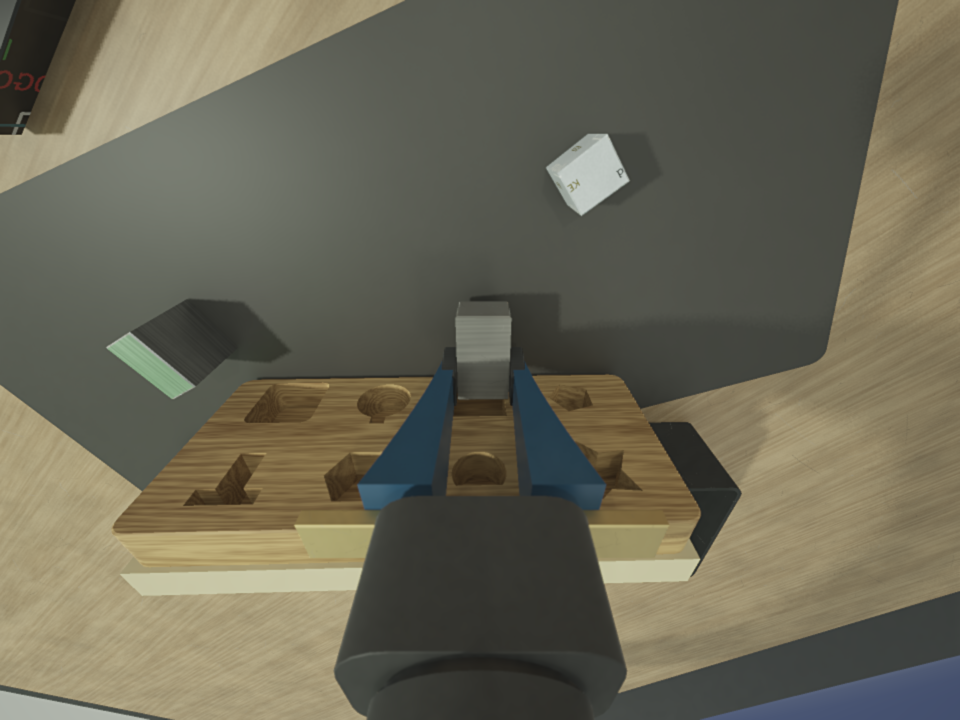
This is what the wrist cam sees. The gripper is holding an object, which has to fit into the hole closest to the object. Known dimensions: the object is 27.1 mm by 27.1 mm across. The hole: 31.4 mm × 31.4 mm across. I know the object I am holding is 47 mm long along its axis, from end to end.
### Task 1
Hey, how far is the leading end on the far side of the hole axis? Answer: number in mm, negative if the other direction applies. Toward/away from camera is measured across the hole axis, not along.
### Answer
-0.3
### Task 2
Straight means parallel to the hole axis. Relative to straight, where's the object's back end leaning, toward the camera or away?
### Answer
It's leaning away from the camera.
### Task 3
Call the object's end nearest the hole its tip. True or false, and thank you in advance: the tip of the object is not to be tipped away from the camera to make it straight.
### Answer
False
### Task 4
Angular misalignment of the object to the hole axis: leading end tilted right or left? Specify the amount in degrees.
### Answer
0°
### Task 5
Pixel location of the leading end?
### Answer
(483, 387)
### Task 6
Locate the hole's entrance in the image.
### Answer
(478, 398)
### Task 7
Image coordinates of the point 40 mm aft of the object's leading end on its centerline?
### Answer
(483, 321)
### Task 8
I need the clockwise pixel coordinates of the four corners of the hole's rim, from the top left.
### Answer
(452, 383), (503, 382), (506, 415), (449, 416)
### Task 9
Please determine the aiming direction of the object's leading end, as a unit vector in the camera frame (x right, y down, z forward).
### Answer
[0.00, 0.90, 0.43]
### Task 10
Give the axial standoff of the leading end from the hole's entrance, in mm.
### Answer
7.9 mm
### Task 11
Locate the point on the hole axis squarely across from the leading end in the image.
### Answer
(477, 387)
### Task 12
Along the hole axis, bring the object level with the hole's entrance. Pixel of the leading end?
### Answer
(483, 398)
